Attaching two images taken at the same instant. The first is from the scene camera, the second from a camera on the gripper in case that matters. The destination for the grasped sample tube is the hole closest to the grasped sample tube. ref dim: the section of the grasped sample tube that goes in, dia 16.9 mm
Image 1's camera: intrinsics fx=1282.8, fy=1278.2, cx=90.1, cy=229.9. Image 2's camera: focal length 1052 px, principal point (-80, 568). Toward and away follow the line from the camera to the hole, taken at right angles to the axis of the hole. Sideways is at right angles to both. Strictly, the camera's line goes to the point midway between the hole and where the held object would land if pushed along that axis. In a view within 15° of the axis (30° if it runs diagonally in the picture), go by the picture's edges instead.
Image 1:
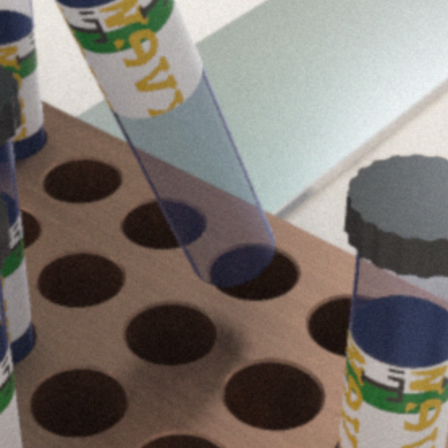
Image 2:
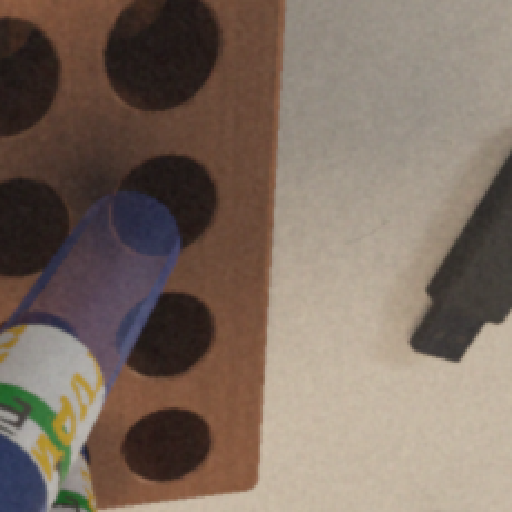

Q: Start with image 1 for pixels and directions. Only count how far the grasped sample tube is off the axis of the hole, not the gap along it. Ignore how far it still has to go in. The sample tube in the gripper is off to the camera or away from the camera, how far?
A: To the camera, 6.0 mm.
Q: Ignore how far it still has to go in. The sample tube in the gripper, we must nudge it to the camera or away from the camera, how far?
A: Away from the camera, 6.0 mm.
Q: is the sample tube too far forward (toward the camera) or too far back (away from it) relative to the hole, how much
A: too far forward, 6.0 mm
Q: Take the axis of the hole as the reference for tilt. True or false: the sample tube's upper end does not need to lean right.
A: false
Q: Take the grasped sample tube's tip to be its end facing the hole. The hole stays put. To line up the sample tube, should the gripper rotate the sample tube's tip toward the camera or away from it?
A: Rotate the tip 15° toward the camera.
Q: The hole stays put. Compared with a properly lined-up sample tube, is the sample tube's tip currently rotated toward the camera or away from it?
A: The tip is rotated 15° away from the camera.
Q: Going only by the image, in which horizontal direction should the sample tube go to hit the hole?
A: Rightward
